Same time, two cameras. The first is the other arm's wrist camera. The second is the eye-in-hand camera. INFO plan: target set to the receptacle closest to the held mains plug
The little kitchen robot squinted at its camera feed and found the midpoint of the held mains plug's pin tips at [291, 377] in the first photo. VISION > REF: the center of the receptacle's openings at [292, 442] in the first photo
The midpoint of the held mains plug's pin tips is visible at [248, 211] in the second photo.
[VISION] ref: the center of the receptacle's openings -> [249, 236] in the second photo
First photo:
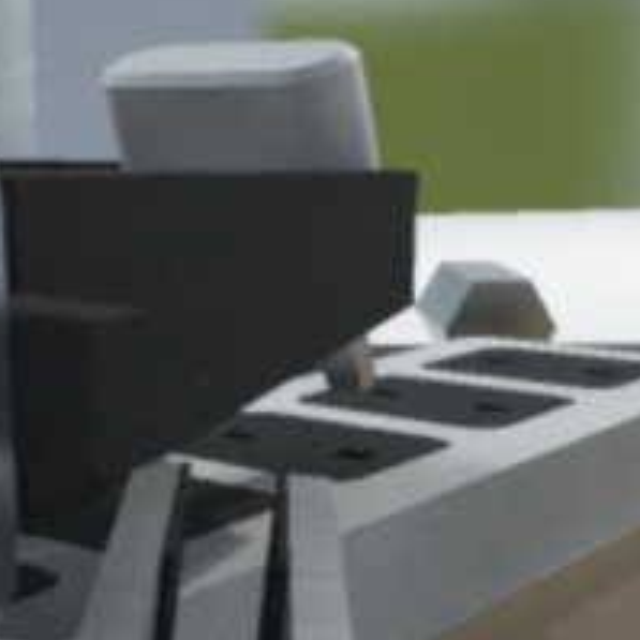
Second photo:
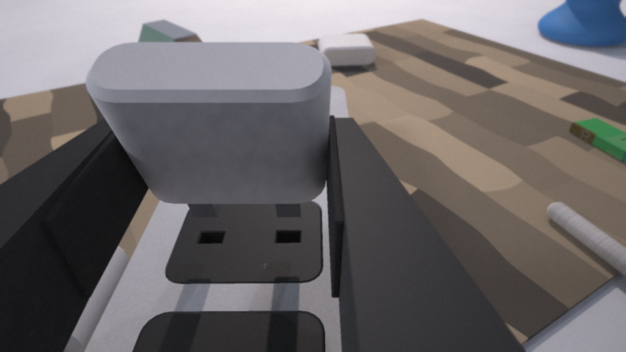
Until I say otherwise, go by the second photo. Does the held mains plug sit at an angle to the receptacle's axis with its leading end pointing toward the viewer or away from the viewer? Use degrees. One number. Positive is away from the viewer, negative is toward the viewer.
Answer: 20

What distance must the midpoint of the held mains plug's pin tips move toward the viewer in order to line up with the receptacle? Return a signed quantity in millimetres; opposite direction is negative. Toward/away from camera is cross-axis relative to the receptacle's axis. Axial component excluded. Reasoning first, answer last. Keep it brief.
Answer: The second photo: leading end at [248, 211], receptacle at [249, 236]
The first photo: leading end at [291, 377], receptacle at [292, 442]
Let g be the gap along the axis, d the offset away from the second photo's camera, and s the offset to the right in the second photo
s ≈ 0.6 mm
In the second photo it looks 6.7 mm out along the axis: 0.73 g + 0.69 d = 6.7
In the first photo it looks 9.9 mm out along the axis: 0.97 g + 0.21 d - 0.09 s = 9.9
Solving: g = 10.6 mm, d = -1.5 mm
Final answer: -1.5
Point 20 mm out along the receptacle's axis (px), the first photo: [292, 313]
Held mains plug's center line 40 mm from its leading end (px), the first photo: [235, 124]
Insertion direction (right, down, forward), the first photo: [0.01, 0.97, 0.23]
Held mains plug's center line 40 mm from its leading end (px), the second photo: [219, 105]
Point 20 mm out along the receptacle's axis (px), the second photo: [241, 180]
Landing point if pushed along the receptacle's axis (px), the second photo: [252, 239]
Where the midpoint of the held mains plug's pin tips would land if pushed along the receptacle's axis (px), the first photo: [291, 445]

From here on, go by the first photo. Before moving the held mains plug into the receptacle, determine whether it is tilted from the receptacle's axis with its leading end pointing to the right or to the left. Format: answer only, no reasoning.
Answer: Right

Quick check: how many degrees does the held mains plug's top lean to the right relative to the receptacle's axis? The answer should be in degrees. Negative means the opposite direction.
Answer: -11
